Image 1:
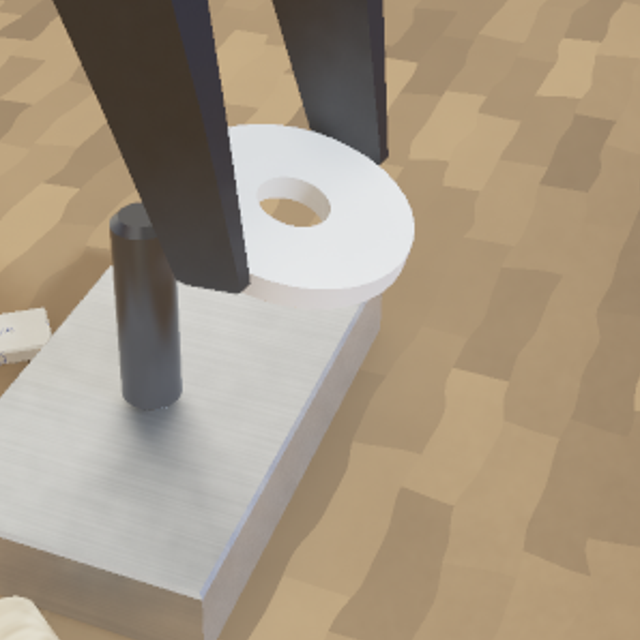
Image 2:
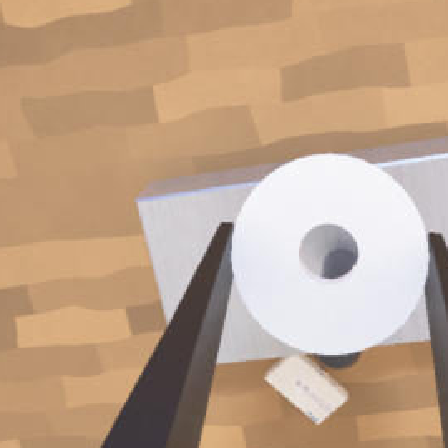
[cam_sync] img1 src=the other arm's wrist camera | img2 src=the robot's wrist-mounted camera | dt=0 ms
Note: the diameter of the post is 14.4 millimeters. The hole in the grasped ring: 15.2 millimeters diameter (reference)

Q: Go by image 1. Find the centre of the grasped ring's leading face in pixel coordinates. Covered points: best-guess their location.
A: (287, 222)
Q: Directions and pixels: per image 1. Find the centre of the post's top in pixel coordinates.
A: (141, 214)
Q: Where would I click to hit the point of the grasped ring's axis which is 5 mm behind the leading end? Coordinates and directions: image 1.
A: (292, 204)
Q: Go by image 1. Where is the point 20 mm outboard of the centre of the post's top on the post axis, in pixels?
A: (136, 134)
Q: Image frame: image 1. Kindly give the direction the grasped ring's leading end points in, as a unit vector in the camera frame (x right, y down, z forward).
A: [-0.17, 0.74, 0.65]
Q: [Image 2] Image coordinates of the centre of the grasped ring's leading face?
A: (329, 249)
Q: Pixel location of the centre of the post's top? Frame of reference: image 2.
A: (336, 352)
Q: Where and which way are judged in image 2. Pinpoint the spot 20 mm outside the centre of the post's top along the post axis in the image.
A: (333, 400)
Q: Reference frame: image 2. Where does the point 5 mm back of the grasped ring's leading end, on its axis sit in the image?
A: (328, 253)
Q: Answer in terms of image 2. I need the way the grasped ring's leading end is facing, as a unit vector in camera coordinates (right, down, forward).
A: [0.09, 0.06, 0.99]
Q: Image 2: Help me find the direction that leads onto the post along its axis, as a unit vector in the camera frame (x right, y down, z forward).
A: [0.09, -0.21, 0.97]
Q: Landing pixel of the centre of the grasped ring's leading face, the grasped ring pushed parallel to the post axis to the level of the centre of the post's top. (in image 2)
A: (331, 234)
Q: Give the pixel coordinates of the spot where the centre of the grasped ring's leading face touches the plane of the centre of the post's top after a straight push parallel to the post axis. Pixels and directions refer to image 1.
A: (286, 258)
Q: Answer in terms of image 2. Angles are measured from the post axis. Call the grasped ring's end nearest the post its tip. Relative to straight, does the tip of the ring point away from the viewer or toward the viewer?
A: away
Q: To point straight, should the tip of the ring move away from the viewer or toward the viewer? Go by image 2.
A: toward
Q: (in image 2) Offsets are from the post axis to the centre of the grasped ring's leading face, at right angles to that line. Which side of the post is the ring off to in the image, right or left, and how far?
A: Left, 4.1 mm
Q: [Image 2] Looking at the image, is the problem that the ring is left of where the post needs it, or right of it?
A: It's left of it.
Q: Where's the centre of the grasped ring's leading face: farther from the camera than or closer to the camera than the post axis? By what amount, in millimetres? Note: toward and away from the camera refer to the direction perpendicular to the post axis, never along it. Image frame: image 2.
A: closer, 35.6 mm
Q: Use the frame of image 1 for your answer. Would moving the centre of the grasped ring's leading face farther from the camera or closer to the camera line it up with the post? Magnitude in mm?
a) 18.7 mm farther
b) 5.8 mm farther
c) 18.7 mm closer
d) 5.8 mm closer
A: a
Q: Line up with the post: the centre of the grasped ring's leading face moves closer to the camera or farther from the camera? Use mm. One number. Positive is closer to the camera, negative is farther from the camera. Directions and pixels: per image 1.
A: -18.7
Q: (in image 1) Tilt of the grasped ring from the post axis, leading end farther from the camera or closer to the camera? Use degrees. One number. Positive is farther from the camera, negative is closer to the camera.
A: 9
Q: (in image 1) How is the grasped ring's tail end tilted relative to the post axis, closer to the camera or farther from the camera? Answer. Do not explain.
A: closer
